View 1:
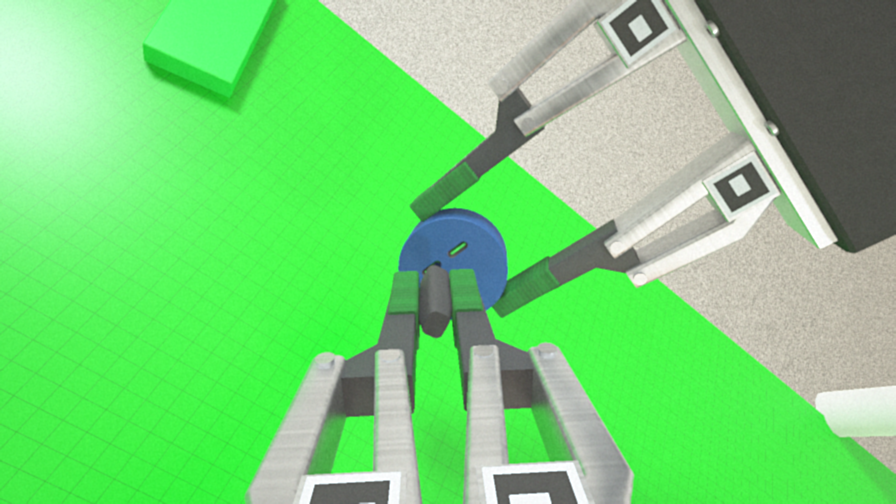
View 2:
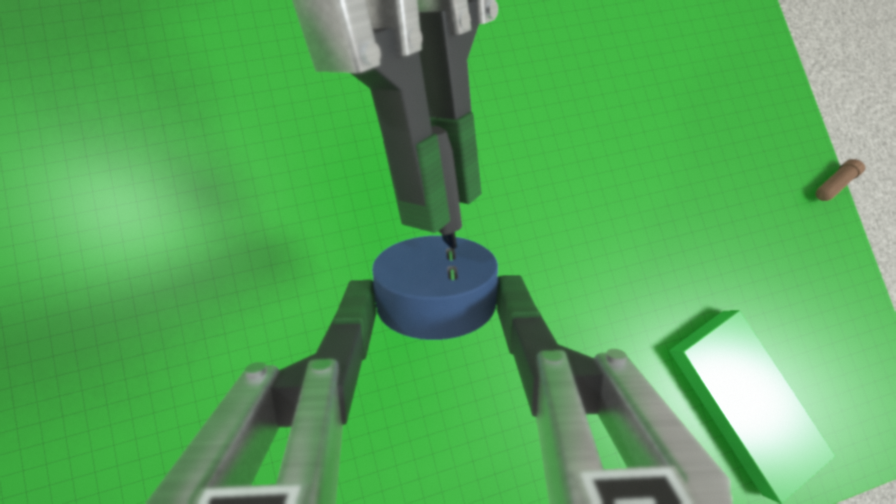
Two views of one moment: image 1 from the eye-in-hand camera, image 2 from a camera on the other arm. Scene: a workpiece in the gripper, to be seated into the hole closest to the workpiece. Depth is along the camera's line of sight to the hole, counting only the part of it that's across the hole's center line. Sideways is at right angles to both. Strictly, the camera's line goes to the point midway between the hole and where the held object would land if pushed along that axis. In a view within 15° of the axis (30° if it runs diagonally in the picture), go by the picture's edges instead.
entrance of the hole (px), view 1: [431, 268]
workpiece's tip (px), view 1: [434, 271]
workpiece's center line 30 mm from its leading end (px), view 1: [435, 309]
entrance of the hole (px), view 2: [450, 254]
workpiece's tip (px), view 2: [449, 243]
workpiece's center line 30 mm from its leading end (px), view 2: [436, 162]
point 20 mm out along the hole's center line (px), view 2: [450, 200]
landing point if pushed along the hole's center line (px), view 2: [450, 256]
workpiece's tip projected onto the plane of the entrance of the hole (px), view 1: [435, 266]
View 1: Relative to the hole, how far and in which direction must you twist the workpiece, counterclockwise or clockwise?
Twist it 24.1° clockwise.
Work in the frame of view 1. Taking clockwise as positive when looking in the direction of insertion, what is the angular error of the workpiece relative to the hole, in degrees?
-24.1°
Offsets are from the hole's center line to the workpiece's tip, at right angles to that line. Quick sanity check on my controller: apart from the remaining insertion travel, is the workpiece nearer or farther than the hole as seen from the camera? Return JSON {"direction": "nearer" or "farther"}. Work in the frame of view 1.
{"direction": "nearer"}
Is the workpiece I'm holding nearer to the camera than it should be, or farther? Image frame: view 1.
It's nearer than it should be.
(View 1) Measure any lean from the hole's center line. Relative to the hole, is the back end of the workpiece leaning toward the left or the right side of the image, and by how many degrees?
Toward the right side, 8.7 degrees
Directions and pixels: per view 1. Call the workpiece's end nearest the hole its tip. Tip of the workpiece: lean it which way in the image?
Right
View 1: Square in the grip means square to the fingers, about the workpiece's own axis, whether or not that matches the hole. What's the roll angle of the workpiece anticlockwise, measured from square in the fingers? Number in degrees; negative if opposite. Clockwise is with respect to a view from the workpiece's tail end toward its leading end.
-28.3
